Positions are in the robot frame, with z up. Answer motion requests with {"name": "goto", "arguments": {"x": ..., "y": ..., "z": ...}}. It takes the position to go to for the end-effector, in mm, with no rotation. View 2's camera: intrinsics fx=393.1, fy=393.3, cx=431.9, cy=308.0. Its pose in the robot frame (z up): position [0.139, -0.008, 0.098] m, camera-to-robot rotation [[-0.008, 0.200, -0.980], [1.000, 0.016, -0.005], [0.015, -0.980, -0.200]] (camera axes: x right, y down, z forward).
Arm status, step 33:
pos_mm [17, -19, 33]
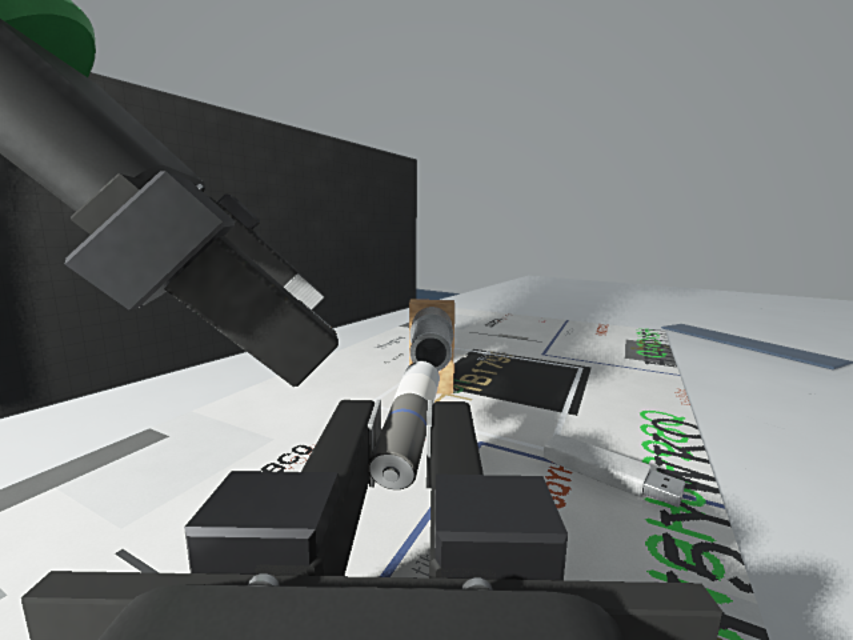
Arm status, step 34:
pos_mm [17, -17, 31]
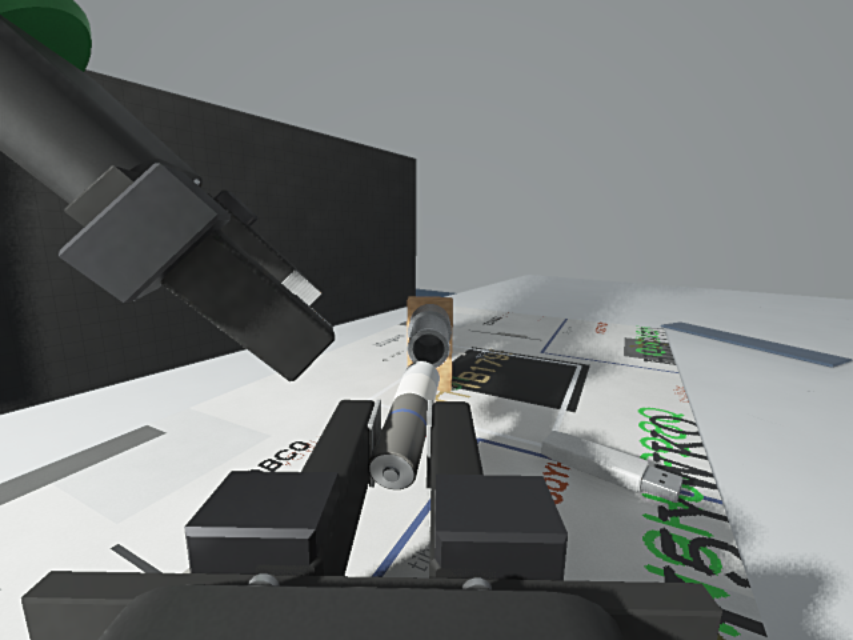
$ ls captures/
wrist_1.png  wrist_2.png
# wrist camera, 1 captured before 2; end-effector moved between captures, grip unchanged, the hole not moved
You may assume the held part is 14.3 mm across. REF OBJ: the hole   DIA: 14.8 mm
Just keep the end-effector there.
{"name": "goto", "arguments": {"x": 17, "y": -17, "z": 31}}
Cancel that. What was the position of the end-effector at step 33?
[17, -19, 33]
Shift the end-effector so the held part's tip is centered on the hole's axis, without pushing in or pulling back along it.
{"name": "goto", "arguments": {"x": 17, "y": -15, "z": 34}}
